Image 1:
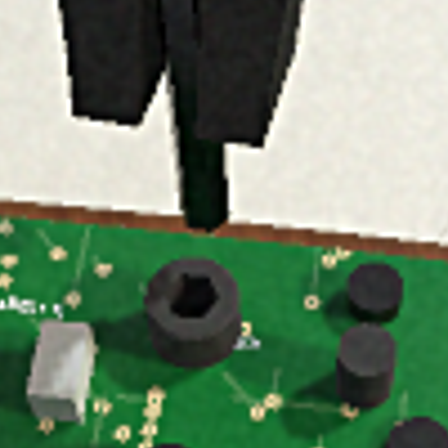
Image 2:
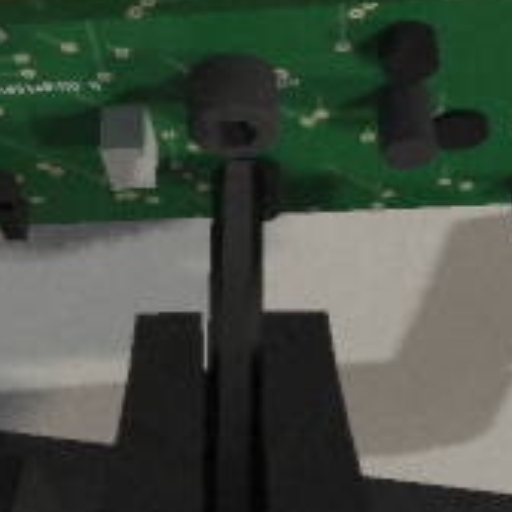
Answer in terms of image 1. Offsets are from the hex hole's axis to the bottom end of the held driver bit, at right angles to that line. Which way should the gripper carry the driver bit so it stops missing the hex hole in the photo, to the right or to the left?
It should carry it to the left.
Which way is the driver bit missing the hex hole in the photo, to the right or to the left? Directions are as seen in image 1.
It's missing it to the right.
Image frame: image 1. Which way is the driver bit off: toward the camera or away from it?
Away from the camera, 4.8 mm.
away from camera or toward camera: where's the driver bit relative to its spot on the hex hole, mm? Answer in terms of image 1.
away from camera, 4.8 mm
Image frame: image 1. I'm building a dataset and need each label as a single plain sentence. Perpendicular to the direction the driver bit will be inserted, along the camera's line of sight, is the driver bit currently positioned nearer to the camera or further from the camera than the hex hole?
It is positioned further from the camera.
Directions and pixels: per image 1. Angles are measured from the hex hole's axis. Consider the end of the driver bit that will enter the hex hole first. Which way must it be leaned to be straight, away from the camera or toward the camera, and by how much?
Away from the camera, 4°
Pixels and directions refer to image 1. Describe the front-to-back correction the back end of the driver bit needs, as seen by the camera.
Leaning toward the camera
